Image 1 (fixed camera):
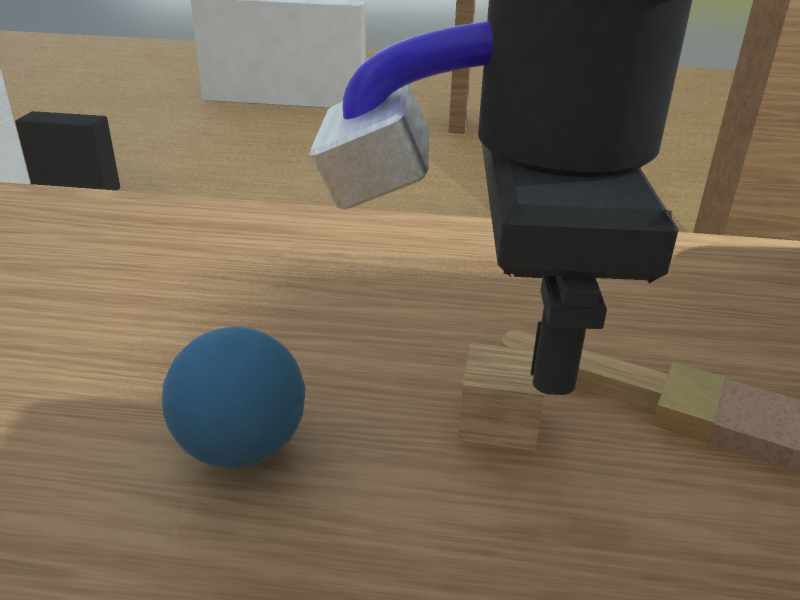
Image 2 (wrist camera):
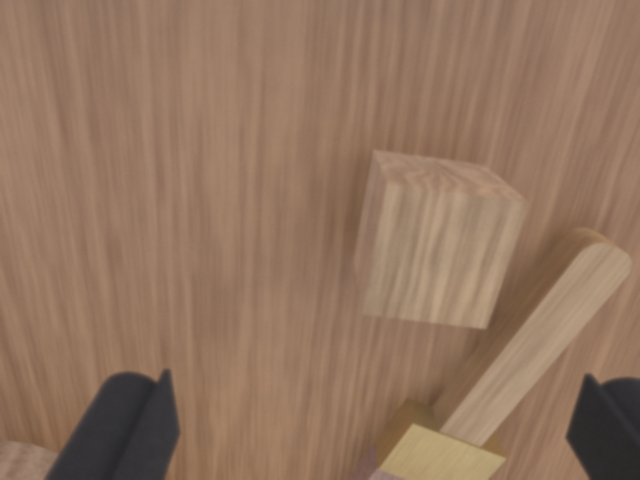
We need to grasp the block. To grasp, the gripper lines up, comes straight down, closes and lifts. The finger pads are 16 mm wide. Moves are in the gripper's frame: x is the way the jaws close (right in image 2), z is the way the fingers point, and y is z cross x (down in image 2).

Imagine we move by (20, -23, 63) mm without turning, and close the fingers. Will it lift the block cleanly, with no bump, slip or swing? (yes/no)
yes

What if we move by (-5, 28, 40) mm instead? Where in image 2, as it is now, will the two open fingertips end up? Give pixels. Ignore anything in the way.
(211, 374) and (465, 376)

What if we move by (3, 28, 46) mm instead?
(242, 361) and (488, 364)
